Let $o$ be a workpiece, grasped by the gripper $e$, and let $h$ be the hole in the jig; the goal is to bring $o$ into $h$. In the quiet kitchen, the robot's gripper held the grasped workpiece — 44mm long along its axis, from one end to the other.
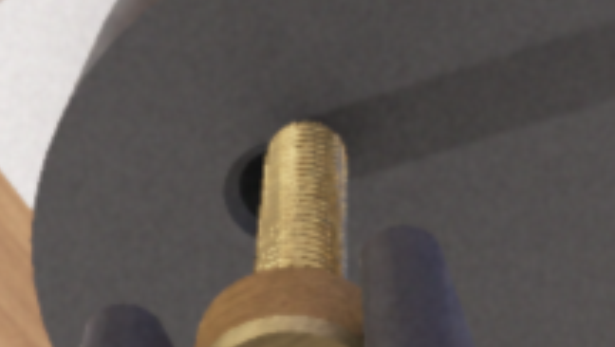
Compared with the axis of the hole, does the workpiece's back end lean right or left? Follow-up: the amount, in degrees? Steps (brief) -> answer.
Leading end at (307, 156)
30 mm back along its center line: (297, 313)
If it were straight, that would be at (297, 313)
The difference has a component of 0.0 px right
At about 12.54 px/mm, that's 0.0 / 12.54 = 0.0 mm
Its back end leans asin(0.0 / 30) = 0° that way
So: 0 degrees
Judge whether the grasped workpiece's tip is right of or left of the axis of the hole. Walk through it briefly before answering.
Leading end at (307, 156), hole at (280, 193)
Gap along the axis ≈ 0.1 mm
Pushed straight in, it lands at (307, 155)
Its miss has a component of 23.6 px right
Scale that way ≈ 10.09 px/mm
Offset = 23.6 / 10.09 = 2.3 mm
So: Right
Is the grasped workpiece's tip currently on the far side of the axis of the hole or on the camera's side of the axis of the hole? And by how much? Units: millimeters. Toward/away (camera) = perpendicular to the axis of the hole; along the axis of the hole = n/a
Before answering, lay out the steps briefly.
Leading end at (307, 156), hole at (280, 193)
Gap along the axis ≈ 0.1 mm
Pushed straight in, it lands at (307, 155)
Its miss has a component of 39.8 px towards the camera
Scale that way ≈ 9.11 px/mm
Offset = 39.8 / 9.11 = 4.4 mm
So: Camera's side, 4.4 mm
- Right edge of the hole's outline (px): (322, 197)
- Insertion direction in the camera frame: [0.03, -0.46, 0.89]
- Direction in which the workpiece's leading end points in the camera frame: [0.03, -0.46, 0.89]
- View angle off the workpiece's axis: 25 degrees
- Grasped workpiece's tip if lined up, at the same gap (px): (280, 194)
